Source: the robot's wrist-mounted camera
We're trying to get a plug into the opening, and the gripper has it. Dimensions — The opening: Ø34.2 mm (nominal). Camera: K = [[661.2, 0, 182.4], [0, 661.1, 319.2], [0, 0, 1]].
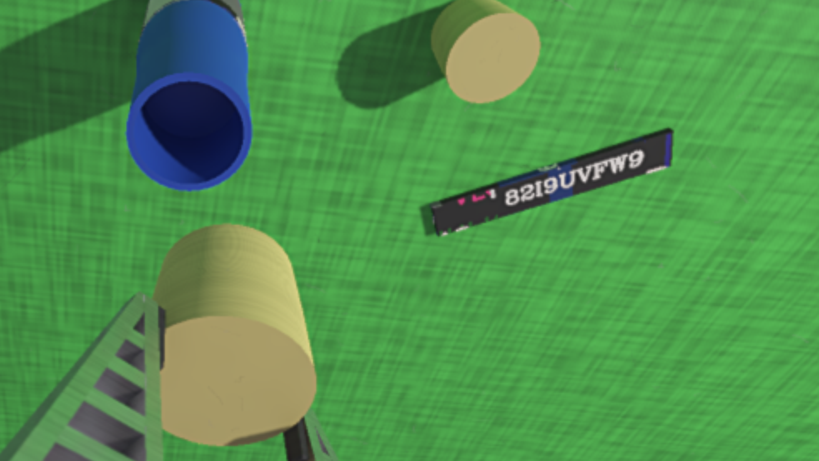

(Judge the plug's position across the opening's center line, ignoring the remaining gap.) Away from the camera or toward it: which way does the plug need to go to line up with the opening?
toward
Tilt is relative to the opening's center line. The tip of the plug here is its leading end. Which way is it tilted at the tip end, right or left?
right
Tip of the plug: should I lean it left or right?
Left.
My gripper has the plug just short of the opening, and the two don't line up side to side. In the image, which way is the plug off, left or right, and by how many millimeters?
Right, 10.0 mm
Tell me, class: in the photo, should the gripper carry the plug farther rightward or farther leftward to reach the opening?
It should carry it farther leftward.
